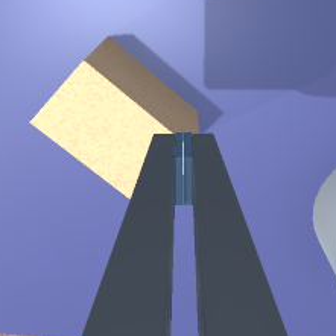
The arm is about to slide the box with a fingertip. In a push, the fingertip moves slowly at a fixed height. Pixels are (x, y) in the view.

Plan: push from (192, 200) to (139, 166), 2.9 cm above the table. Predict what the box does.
It slides, and turns clockwise by about 15° (seen from above).
